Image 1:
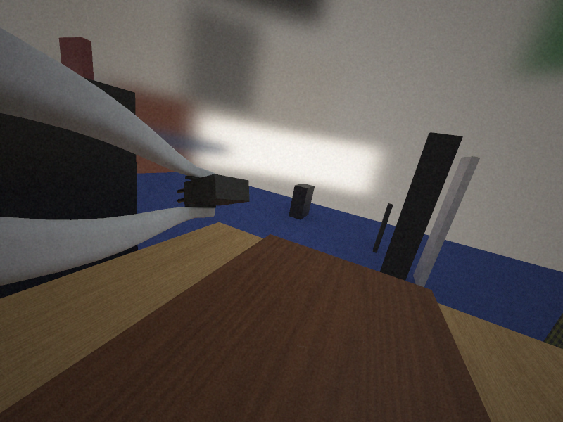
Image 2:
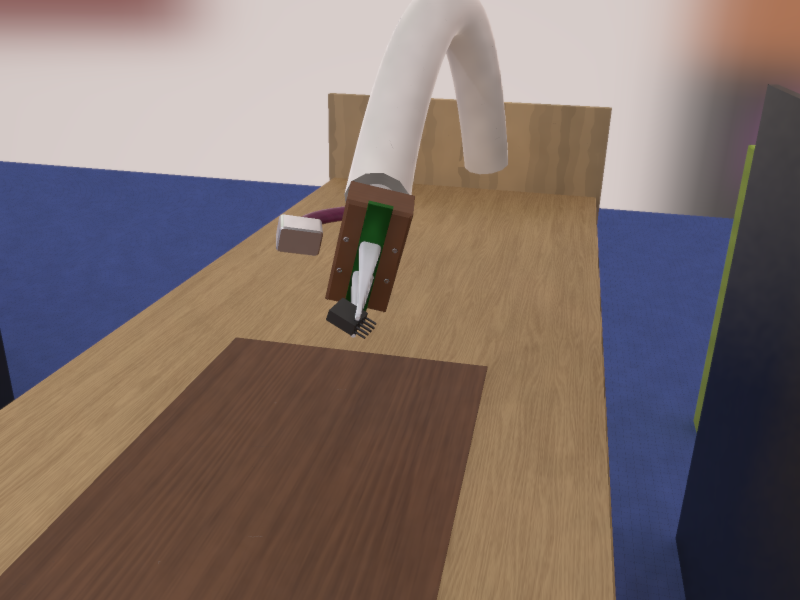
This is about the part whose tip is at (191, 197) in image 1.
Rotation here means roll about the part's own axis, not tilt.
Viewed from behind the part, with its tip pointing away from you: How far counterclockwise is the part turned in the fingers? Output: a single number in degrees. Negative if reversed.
-0.2

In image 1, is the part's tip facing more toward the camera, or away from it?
away
